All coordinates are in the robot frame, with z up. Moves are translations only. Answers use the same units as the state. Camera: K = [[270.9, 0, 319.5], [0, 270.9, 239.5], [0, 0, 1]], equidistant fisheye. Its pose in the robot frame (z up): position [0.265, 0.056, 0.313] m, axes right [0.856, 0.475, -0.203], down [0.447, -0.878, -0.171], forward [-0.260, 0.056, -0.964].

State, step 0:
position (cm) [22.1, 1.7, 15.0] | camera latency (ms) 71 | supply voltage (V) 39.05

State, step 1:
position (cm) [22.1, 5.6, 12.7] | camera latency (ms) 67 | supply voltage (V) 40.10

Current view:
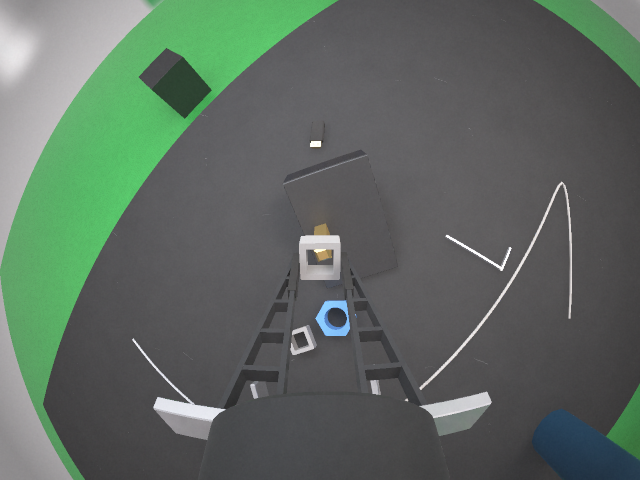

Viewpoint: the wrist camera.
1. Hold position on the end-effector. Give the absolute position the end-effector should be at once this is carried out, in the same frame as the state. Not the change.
[22.1, 5.6, 12.7]
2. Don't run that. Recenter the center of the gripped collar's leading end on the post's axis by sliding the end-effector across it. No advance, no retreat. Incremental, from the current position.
[0.7, -1.1, -1.0]
